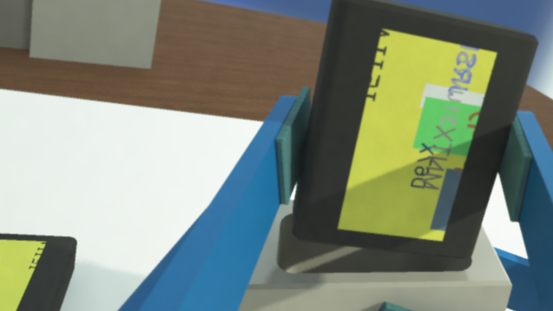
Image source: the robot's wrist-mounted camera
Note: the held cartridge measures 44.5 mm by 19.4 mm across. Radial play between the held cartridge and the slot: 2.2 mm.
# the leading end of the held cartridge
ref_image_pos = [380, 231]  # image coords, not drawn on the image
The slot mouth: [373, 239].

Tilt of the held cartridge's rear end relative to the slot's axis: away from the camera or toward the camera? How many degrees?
away, 8 degrees
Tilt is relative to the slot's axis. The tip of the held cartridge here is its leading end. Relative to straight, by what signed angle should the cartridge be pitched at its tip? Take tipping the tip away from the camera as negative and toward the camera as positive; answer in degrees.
-8°
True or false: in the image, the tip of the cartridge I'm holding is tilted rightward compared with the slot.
False
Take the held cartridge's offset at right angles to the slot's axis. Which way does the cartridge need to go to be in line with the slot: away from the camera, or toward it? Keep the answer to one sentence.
It needs to go away from the camera.
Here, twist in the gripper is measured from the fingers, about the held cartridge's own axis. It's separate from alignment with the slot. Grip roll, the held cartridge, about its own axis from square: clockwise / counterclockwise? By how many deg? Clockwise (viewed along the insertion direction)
counterclockwise, 13 degrees
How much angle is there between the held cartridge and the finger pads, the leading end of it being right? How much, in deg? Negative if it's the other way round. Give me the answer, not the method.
-10
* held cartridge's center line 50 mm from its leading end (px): [428, 36]
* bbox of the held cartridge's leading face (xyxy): [296, 204, 468, 259]
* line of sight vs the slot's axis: 51 degrees
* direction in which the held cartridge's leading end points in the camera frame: [-0.22, 0.94, 0.27]
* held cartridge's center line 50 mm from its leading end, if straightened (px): [401, 38]
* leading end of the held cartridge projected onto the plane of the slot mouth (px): [378, 247]
